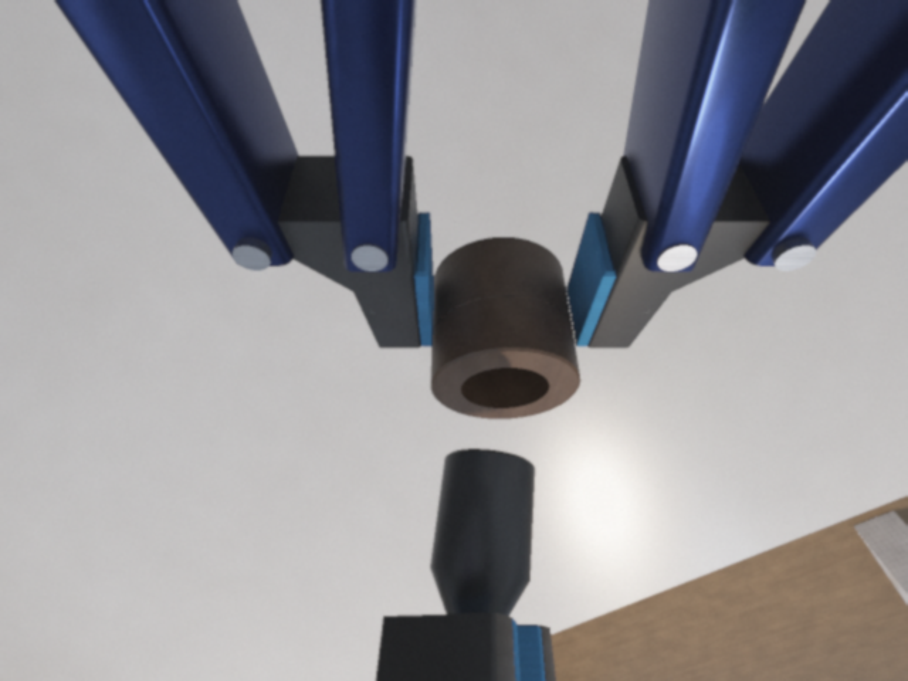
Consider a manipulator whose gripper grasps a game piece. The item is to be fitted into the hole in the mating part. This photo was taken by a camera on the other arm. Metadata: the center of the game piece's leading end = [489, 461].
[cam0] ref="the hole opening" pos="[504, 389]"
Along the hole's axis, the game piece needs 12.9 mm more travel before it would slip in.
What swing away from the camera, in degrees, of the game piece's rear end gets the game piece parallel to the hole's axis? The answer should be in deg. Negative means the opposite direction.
-4
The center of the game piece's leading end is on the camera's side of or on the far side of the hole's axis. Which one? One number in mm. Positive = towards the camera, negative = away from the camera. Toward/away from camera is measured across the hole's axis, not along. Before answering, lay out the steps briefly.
Leading end at [489, 461], hole at [504, 389]
Gap along the axis ≈ 12.9 mm
Pushed straight in, it lands at [486, 388]
Its miss has a component of 1.6 px towards the camera
Scale that way ≈ 2.68 px/mm
Offset = 1.6 / 2.68 = 0.6 mm
Answer: 0.6
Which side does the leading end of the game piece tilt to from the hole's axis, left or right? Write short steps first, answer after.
Leading end at [489, 461]
20 mm back along its center line: [476, 604]
If it were straight, that would be at [495, 604]
The difference has a component of 19.3 px left
At about 7.3 px/mm, that's 19.3 / 7.3 = 2.6 mm
Its rear end leans asin(2.6 / 20) = 7° that way, so its leading end points right
Answer: right
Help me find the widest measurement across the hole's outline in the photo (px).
89
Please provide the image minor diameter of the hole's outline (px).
41
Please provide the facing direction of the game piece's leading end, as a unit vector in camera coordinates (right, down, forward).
[0.12, -0.87, 0.47]
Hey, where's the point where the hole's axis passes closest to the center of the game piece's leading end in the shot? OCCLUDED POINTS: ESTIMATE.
[509, 462]
